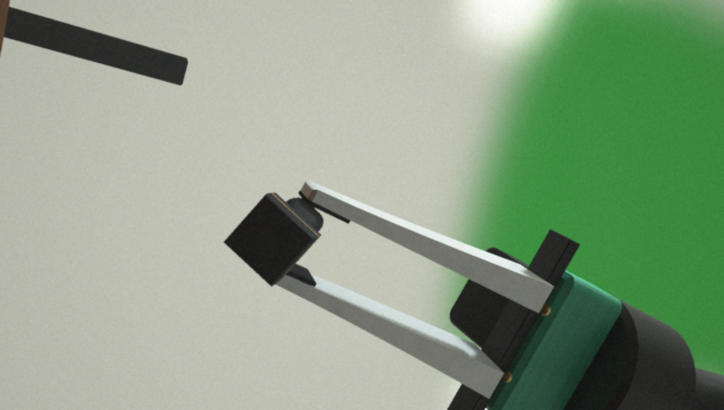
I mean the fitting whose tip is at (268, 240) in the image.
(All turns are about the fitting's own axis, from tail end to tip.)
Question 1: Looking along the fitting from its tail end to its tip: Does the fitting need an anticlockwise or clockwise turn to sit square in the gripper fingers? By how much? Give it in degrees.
Clockwise, 14 deg
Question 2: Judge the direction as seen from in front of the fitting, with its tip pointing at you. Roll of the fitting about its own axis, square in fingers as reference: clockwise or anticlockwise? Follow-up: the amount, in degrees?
Clockwise, 14 deg
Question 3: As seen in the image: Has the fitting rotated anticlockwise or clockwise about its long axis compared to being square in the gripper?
Clockwise
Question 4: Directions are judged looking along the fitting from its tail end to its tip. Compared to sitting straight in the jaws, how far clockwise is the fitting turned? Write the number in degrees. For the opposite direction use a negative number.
-14
